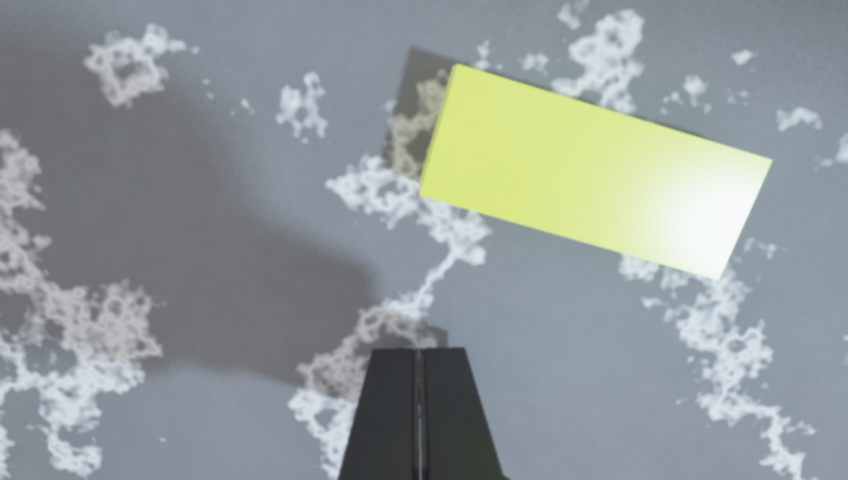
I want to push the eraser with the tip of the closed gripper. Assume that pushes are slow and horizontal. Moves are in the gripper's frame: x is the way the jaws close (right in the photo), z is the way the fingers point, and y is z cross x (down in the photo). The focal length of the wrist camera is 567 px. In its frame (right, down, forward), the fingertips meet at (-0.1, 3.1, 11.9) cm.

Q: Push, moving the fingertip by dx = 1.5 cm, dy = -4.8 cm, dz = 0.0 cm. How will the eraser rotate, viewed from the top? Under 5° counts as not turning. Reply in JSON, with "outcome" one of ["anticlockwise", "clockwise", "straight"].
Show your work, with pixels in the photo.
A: The push goes from (419, 386) to (493, 157).
In the photo, it goes mostly up.
The center of mass is at (584, 172).
The push's line passes left of the center of mass.
Pushing up, left of the center of mass, turns it clockwise.
Answer: {"outcome": "clockwise"}
